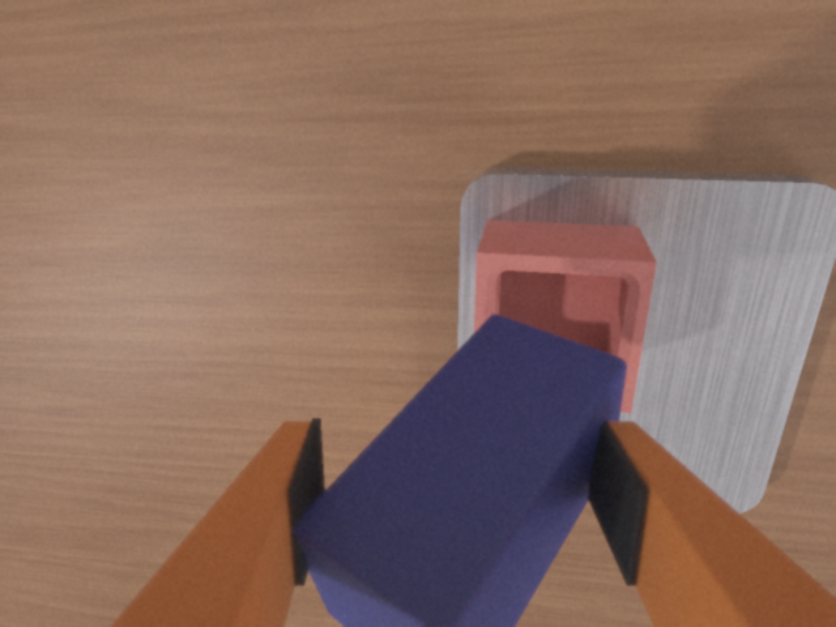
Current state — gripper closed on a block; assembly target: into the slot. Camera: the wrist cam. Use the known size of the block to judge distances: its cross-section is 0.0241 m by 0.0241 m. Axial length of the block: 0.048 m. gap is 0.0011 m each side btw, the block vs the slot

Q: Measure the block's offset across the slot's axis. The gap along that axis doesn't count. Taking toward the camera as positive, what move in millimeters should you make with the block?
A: -1.9 mm
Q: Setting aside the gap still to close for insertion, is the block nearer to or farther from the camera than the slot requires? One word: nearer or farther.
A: nearer
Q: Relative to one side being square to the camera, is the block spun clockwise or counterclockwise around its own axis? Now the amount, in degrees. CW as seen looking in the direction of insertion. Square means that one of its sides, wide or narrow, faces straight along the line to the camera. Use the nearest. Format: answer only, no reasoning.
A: counterclockwise, 23 degrees
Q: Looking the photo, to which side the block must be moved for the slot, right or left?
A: Right
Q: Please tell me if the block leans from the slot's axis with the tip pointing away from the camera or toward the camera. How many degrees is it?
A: toward, 14 degrees
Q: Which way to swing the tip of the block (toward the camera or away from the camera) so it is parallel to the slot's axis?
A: away
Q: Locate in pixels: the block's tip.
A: (552, 386)
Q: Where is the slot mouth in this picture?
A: (556, 335)
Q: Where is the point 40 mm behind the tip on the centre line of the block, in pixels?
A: (413, 573)
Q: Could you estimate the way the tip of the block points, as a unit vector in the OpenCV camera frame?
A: [0.60, -0.56, 0.58]
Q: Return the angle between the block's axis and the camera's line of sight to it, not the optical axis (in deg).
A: 51 degrees
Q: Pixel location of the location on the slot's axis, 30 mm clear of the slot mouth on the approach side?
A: (559, 417)
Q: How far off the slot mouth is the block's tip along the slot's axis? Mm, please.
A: 23.4 mm
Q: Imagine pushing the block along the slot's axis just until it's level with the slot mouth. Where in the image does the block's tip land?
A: (551, 327)
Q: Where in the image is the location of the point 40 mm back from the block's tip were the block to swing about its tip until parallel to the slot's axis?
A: (556, 572)
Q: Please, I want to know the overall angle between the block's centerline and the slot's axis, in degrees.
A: 31 degrees
